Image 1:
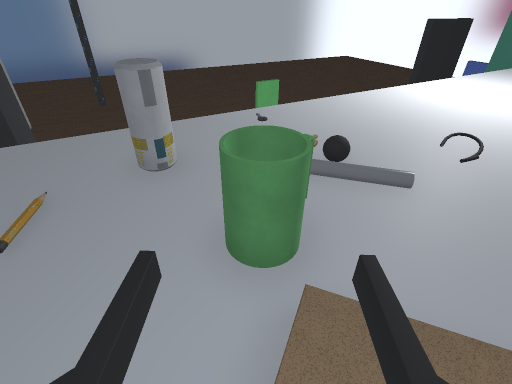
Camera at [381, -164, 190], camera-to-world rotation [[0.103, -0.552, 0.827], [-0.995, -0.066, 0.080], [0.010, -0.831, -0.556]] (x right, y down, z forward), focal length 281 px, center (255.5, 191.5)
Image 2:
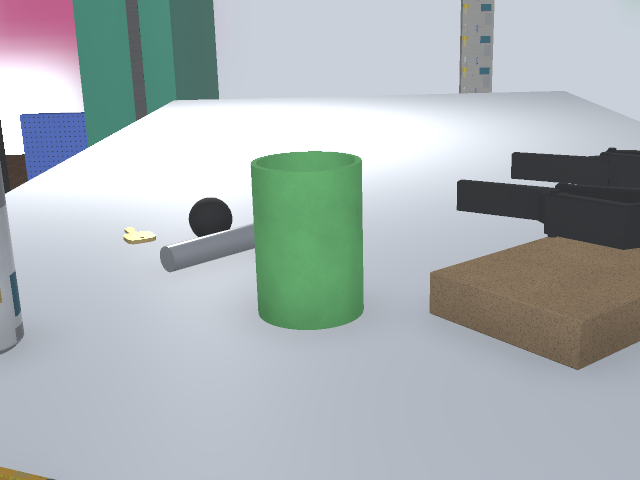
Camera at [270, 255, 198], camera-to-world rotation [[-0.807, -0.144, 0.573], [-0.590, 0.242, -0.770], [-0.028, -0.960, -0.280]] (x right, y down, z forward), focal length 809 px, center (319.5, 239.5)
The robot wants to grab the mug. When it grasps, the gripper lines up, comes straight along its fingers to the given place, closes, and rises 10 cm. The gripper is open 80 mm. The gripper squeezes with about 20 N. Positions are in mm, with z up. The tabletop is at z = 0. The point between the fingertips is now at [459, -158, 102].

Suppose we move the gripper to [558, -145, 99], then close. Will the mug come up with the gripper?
No
